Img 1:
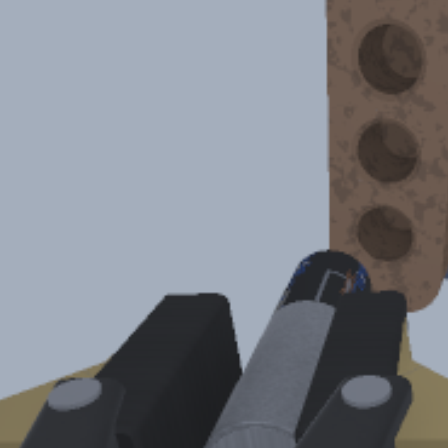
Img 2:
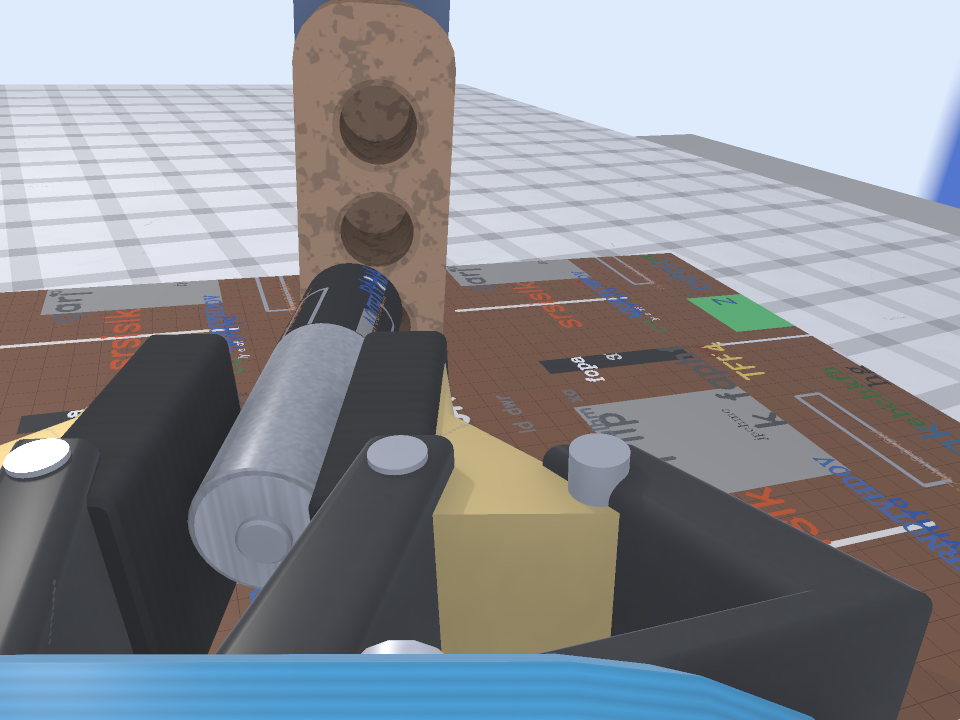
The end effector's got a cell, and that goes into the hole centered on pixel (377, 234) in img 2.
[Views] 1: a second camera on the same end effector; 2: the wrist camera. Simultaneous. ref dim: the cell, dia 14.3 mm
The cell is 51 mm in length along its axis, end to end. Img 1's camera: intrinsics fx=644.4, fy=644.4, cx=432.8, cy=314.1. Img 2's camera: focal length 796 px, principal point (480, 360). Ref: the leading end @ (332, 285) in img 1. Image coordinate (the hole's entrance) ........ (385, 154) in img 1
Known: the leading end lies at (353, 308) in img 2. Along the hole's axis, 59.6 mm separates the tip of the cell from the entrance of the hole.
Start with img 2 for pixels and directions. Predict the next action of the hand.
Swing the cell's back end 9.2° right, pivoting on its leading end. Move the cell 5 mm right and 8 mm away from the camera. Then guide it straight in.
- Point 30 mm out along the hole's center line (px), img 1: (352, 191)
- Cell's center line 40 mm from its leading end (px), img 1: (283, 420)
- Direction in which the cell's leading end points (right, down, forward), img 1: [0.02, -0.47, 0.88]
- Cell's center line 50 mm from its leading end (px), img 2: (265, 534)
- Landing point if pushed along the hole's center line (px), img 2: (353, 199)
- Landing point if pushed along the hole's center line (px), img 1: (404, 185)
